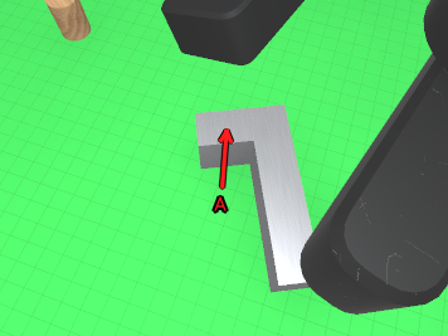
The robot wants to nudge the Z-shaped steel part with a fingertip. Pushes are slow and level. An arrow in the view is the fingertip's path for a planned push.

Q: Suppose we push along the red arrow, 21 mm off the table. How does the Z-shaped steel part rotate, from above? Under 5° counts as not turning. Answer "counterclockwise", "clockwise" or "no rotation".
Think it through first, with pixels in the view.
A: The push goes from [222, 187] to [226, 131].
In the view, it goes mostly up.
The center of mass is at [277, 195].
The push's line passes left of the center of mass.
Pushing up, left of the center of mass, turns it clockwise.
Answer: clockwise
